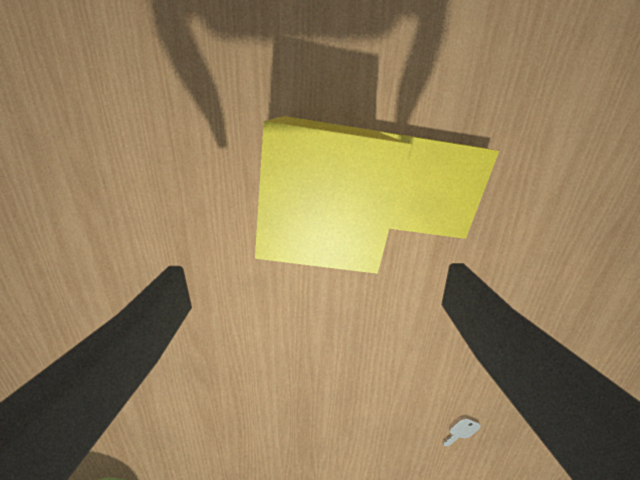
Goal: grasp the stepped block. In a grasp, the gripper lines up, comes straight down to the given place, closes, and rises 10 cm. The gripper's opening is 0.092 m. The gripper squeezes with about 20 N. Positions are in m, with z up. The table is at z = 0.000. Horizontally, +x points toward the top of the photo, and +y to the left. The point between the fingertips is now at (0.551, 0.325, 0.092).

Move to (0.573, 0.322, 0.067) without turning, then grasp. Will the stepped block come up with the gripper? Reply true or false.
true

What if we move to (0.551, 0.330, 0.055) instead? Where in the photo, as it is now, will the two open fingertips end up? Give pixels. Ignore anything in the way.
(208, 244) and (403, 242)

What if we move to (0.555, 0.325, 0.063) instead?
(212, 242) and (420, 240)

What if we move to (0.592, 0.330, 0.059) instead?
(188, 155) and (416, 154)

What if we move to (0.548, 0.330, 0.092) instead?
(174, 293) and (429, 291)
